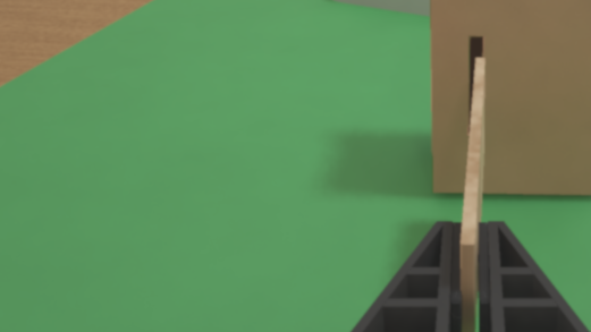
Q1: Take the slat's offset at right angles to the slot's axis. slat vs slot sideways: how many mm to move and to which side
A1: 1.5 mm, left
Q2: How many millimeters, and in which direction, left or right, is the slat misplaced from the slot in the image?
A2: 1.5 mm, right
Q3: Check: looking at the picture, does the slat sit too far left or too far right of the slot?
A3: Too far right
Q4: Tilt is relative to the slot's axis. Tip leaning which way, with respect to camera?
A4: Toward the camera.
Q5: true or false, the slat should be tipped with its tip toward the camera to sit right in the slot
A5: false
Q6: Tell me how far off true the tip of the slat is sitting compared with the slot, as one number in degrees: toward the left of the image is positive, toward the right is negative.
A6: -2°
